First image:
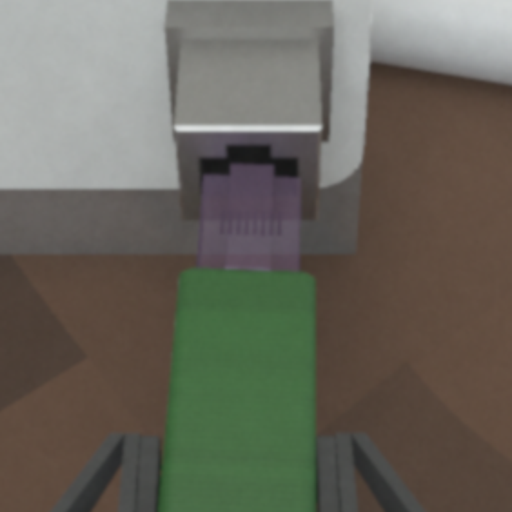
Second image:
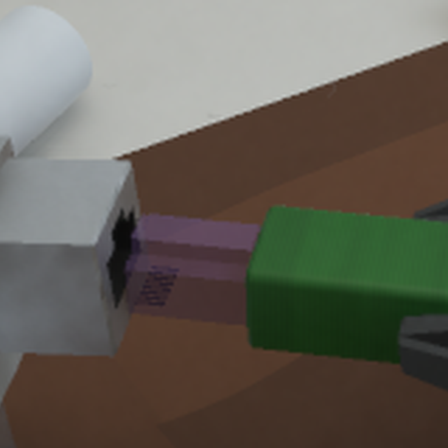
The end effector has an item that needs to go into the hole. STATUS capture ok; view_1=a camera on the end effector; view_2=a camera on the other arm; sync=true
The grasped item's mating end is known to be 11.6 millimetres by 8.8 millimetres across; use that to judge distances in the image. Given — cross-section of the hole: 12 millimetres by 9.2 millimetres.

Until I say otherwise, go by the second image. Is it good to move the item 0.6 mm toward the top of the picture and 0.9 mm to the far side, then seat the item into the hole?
No. That move goes the wrong way. Tilt the item's rear end 4° toward the top of the picture, pivoting on its leading end. Move the item 0.6 mm toward the top of the picture and 0.9 mm to the near side. Then guide it straight in.
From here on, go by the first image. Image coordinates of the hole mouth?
(248, 177)
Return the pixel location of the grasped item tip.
(251, 192)
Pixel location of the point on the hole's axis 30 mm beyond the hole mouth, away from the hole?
(245, 390)
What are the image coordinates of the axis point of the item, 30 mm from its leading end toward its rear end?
(242, 419)
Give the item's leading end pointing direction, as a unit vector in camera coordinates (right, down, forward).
[0.04, -0.72, 0.69]
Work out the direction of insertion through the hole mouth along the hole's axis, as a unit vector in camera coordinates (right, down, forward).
[0.02, -0.67, 0.74]
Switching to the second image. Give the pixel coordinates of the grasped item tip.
(138, 262)
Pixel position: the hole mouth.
(124, 257)
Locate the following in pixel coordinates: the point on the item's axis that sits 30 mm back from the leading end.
(381, 287)
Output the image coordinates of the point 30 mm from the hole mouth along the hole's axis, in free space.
(368, 264)
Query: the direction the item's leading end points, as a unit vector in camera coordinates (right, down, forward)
[-0.99, -0.10, 0.10]
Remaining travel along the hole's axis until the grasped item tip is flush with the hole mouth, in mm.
1.5 mm
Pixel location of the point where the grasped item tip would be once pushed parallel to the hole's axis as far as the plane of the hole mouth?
(126, 262)
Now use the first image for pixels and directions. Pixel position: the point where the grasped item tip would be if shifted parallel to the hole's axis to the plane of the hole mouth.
(251, 183)
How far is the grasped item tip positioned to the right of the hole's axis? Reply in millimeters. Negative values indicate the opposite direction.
0.4
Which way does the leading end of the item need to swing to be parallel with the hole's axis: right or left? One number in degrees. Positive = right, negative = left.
-1
